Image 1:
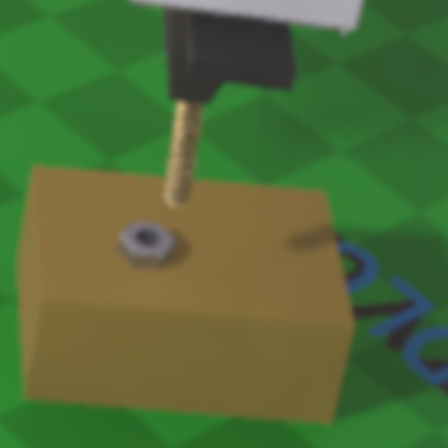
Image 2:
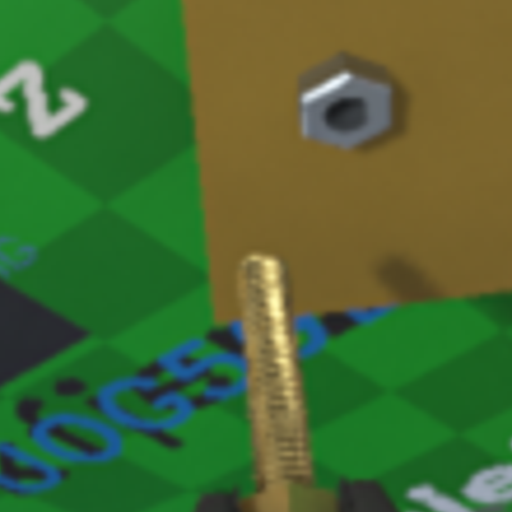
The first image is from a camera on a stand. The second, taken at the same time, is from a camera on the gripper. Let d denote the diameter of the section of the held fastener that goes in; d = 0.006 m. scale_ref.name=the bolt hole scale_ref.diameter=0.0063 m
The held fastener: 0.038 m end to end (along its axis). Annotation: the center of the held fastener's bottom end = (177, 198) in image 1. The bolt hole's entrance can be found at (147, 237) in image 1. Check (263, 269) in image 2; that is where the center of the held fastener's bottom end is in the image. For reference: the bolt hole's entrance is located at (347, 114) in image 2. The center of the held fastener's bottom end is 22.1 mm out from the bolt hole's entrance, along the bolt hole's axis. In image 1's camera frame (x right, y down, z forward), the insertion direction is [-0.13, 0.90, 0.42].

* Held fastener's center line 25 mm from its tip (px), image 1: (189, 111)
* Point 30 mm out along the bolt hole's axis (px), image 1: (167, 135)
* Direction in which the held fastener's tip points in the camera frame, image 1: [-0.08, 0.90, 0.44]
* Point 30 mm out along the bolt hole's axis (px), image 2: (386, 297)
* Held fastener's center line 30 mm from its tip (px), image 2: (285, 487)
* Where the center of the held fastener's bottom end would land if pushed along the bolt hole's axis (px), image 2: (247, 138)
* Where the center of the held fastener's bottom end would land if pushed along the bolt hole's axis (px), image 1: (162, 274)
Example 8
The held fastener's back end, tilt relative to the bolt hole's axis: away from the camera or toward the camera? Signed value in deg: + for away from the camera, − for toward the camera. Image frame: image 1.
-1
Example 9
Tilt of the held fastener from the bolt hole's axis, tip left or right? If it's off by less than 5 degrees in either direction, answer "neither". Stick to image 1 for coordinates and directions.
neither
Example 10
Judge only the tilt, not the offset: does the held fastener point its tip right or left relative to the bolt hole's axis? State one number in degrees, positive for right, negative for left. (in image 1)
2
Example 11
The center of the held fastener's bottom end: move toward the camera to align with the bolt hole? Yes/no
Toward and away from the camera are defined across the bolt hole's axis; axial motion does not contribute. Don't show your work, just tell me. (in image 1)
No
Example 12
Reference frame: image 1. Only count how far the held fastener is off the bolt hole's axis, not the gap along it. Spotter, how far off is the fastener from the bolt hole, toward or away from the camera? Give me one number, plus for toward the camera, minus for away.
+12.3 mm
